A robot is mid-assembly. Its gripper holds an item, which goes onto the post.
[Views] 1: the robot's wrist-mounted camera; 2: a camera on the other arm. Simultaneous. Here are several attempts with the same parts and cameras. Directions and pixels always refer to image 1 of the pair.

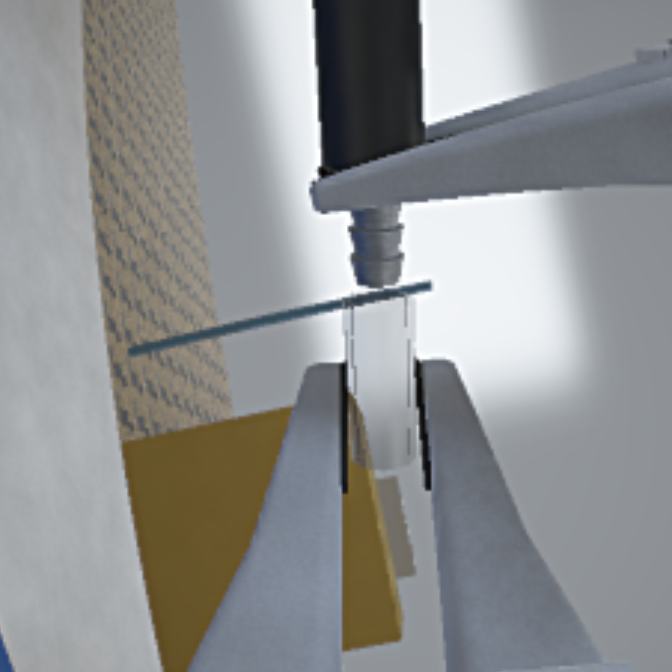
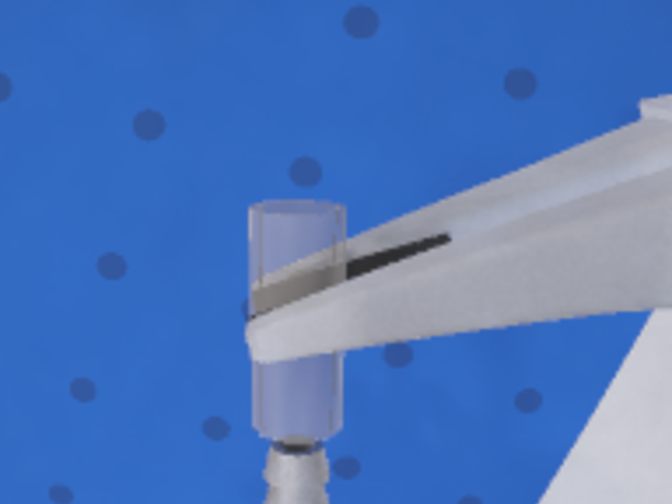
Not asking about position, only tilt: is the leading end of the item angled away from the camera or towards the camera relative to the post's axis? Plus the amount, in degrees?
0 degrees
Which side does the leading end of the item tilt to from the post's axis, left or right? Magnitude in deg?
0 degrees
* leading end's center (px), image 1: [378, 298]
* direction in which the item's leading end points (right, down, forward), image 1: [-0.04, -0.89, -0.46]

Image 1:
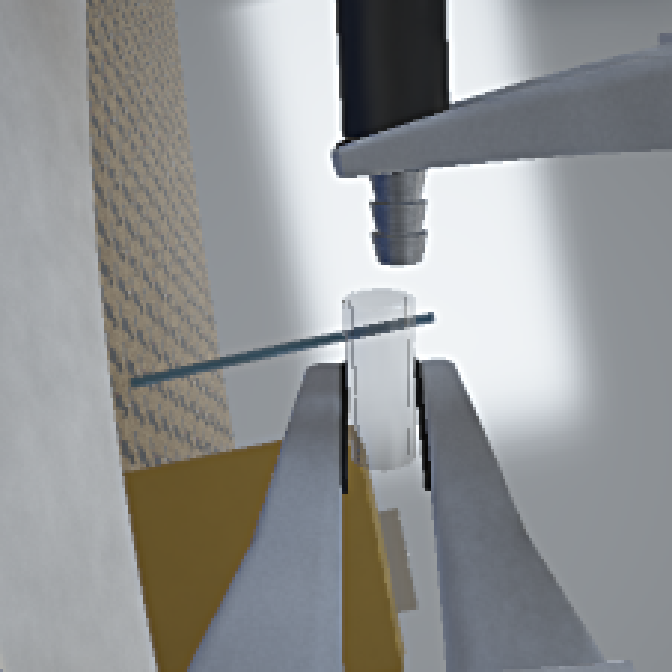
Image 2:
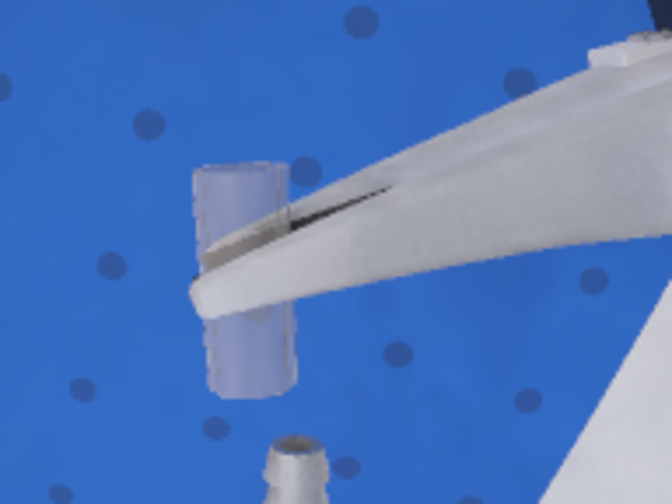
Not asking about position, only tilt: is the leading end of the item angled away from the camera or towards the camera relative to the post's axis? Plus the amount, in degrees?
towards, 3 degrees
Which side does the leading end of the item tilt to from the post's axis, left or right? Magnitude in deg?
0 degrees
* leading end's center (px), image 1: [378, 298]
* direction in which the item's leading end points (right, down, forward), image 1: [-0.04, -0.89, -0.46]
